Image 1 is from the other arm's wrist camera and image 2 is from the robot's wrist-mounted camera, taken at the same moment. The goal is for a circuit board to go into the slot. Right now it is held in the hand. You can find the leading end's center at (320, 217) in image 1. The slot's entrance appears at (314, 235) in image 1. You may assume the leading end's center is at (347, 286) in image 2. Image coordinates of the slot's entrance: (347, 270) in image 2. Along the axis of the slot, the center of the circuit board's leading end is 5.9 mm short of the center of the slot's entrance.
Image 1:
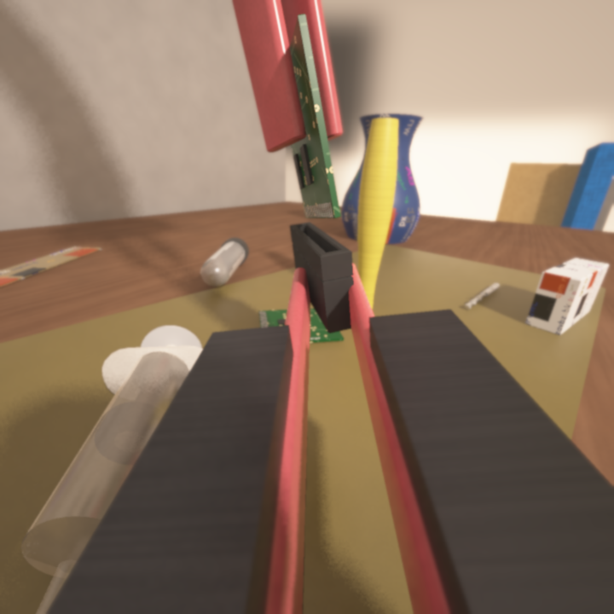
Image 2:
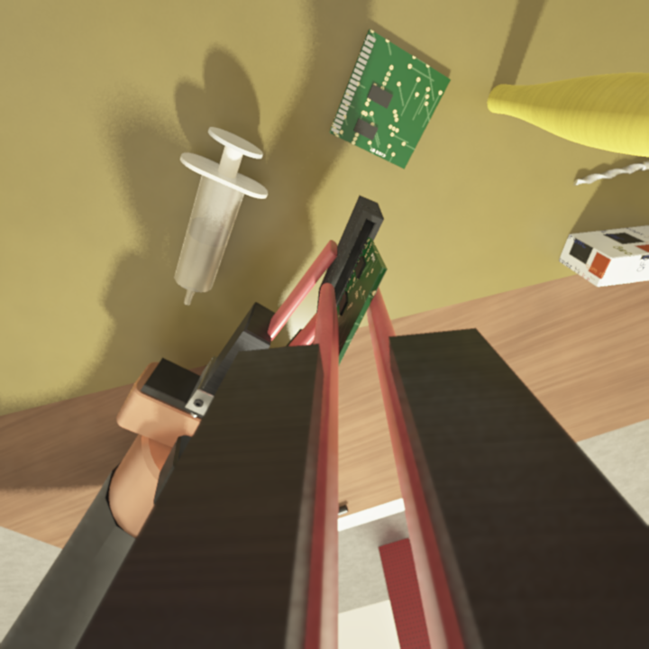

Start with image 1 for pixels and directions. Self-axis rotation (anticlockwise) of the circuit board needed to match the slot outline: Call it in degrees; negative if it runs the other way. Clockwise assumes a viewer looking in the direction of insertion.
0.5
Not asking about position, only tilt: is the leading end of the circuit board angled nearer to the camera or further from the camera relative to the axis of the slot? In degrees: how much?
nearer, 7.5°
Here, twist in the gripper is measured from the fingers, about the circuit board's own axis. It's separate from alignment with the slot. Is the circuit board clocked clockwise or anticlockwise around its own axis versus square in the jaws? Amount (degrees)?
clockwise, 29.7°
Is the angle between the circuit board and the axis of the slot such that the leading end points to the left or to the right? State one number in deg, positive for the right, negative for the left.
5.7
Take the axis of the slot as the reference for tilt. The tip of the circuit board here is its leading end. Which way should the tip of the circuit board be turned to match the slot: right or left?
Left
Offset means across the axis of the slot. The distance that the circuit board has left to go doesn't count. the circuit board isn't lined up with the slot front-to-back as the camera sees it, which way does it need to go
back, away from the camera
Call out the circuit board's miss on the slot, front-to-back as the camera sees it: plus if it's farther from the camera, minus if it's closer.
-3.0 mm
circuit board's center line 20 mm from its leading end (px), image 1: (306, 148)
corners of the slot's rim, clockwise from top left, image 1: (296, 224), (305, 223), (340, 249), (326, 252)
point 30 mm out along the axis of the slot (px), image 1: (303, 131)
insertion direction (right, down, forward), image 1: [0.12, 0.90, 0.43]
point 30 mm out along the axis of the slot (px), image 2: (349, 310)
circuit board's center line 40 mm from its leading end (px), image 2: (351, 330)
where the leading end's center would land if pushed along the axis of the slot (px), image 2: (347, 279)
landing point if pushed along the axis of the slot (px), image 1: (321, 236)
